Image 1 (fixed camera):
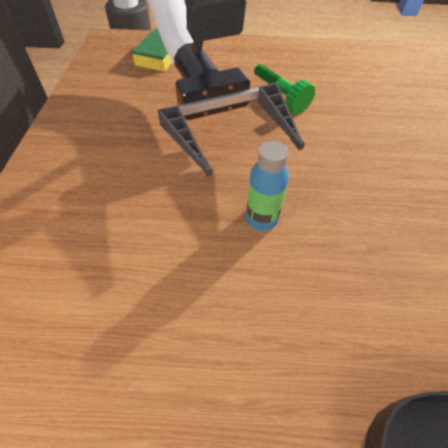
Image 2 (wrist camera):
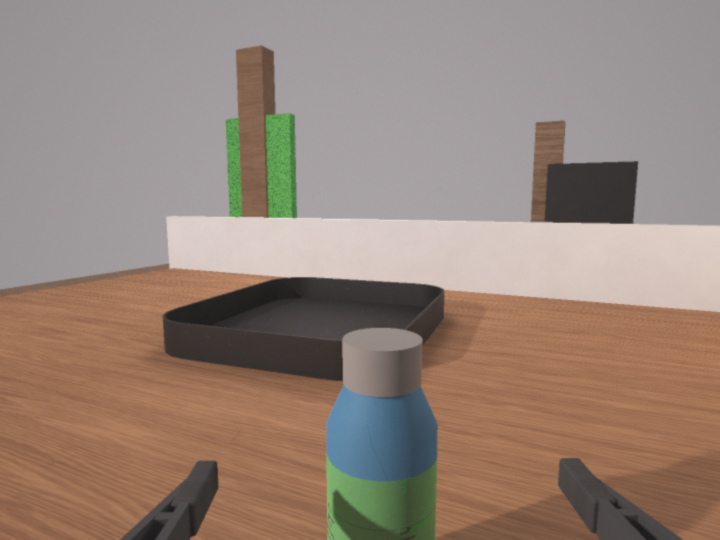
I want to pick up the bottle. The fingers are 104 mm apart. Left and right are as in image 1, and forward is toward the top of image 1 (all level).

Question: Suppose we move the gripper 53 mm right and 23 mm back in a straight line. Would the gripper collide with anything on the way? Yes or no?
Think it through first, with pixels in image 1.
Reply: Path of the gripper's tip: (257, 159) to (309, 175)
Height above the table: 70 mm to 70 mm
After 47 mm, a finger hits the bottle at (252, 185).
Answer: Yes
